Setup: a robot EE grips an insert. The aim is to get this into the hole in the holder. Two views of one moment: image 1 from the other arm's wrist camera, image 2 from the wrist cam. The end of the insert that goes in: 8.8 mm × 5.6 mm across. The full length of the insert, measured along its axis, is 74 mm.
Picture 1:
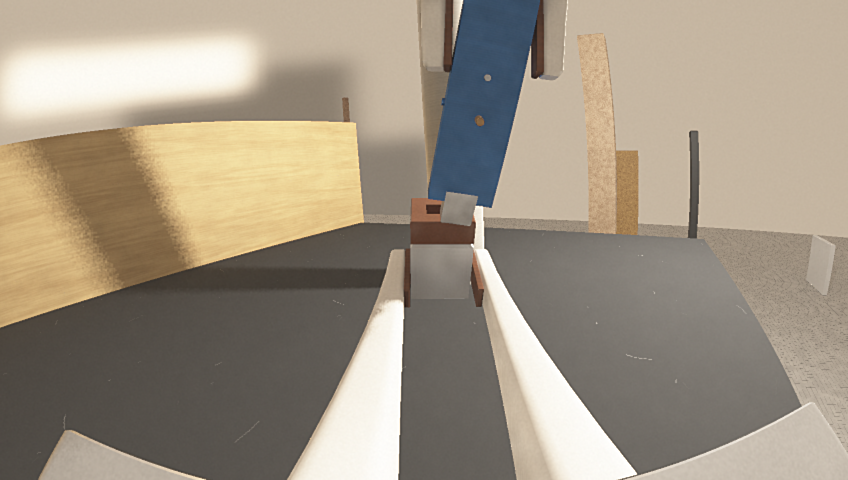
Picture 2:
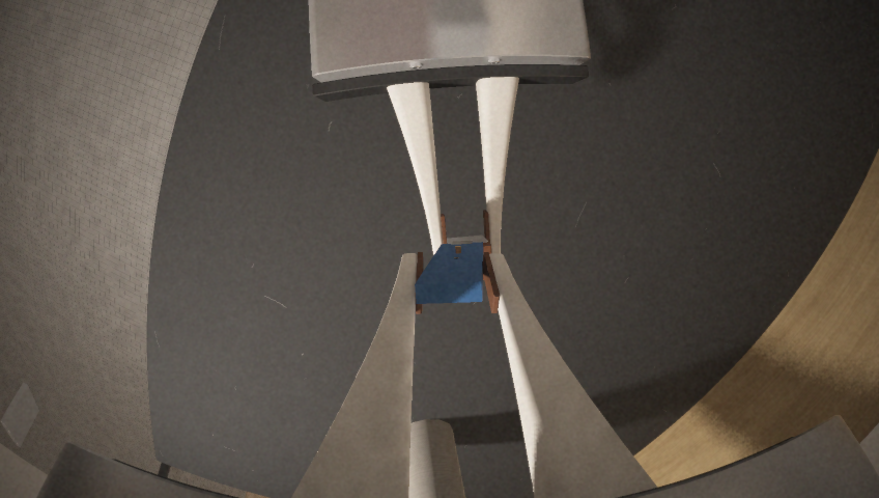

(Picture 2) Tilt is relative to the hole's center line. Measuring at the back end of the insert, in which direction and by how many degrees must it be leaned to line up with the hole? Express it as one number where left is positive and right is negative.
-8°

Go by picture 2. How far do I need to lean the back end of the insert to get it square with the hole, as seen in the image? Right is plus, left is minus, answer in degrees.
8°

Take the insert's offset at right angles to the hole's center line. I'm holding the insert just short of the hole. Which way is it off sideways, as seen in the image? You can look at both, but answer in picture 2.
Left.

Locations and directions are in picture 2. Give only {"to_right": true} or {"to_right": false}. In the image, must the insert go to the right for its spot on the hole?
{"to_right": true}

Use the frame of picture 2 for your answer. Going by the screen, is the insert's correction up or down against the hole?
The correction is down on the screen.

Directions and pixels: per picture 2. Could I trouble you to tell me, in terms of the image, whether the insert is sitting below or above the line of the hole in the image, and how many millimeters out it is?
Above, 8 mm
